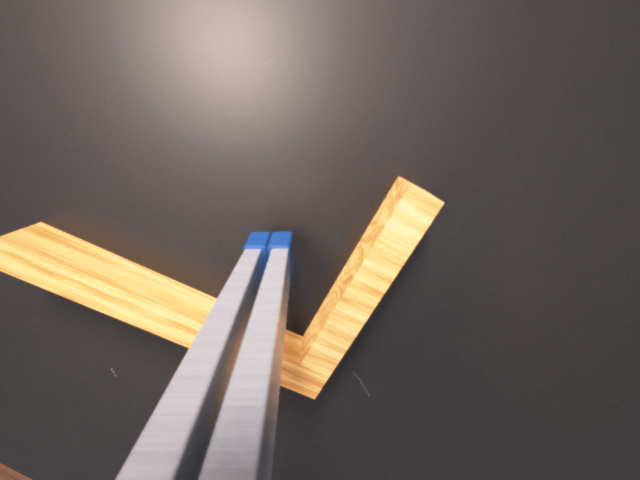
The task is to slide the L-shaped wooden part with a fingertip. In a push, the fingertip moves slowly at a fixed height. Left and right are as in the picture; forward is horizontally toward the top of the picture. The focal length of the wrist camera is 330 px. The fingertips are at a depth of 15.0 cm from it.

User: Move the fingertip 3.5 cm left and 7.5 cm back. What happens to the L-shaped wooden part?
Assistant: It slides along with almost no turn.
